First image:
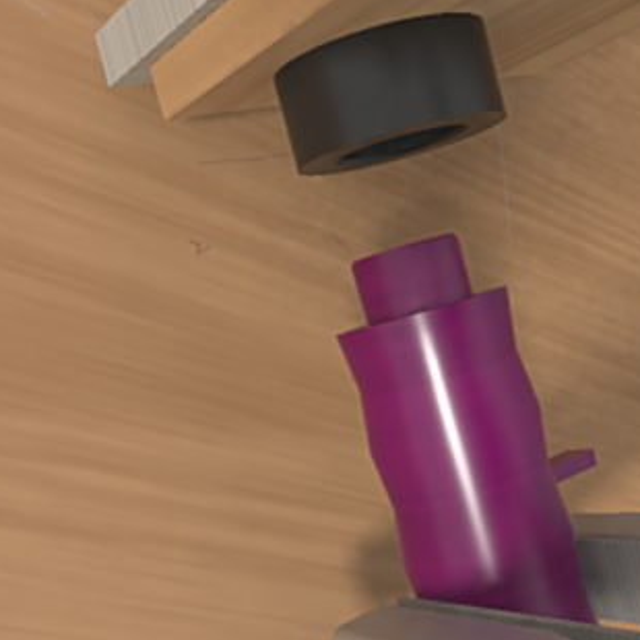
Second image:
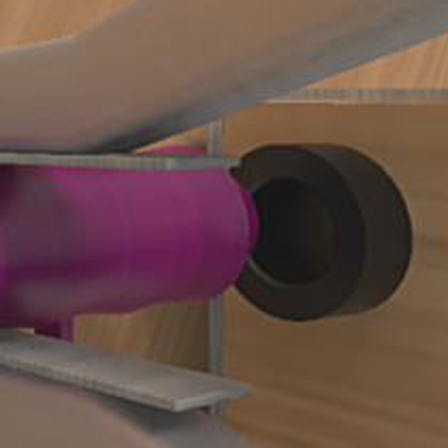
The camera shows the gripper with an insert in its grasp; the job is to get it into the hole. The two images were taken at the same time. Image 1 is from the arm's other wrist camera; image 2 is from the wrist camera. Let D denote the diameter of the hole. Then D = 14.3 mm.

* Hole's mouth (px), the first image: (402, 145)
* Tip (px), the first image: (402, 247)
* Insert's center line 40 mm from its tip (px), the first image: (498, 583)
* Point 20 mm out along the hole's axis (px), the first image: (446, 320)
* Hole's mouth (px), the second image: (284, 231)
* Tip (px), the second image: (219, 218)
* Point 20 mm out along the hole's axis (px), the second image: (184, 239)
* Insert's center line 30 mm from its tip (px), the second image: (53, 235)
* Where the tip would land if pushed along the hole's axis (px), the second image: (271, 215)
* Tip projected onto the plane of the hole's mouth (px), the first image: (378, 152)
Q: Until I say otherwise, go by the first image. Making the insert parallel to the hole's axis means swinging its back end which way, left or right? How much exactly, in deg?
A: Left, 1°
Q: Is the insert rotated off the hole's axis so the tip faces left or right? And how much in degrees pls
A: Left, 1°
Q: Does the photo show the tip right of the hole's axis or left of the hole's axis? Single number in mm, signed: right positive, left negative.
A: -2.7
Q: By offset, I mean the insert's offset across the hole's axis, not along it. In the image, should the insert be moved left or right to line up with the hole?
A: Right
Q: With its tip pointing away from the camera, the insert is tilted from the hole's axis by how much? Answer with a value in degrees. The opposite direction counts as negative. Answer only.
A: 0
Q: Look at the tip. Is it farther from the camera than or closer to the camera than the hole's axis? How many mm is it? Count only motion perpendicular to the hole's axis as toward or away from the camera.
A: Farther, 0.2 mm
